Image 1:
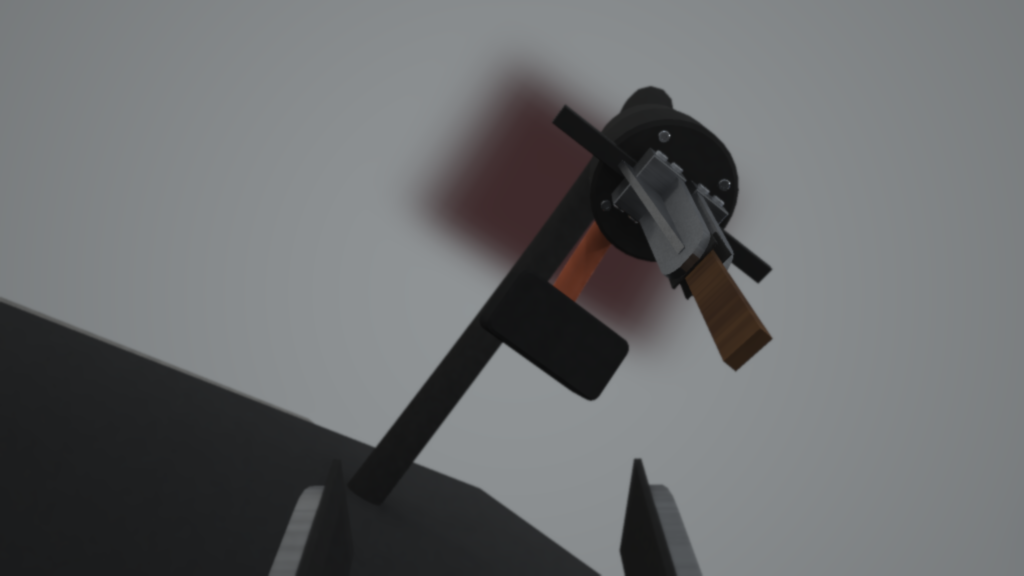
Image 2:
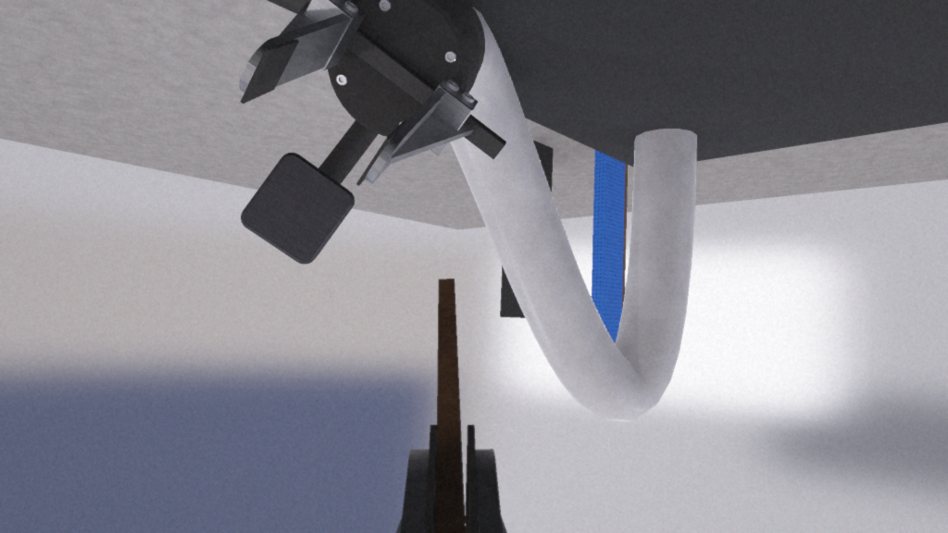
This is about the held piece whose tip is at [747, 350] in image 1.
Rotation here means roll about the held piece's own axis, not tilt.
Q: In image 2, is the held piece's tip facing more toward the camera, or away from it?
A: Away
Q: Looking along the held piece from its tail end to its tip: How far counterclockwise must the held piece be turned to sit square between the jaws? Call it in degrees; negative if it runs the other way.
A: -2
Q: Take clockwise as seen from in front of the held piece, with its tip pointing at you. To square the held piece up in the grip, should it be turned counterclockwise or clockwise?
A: Counterclockwise
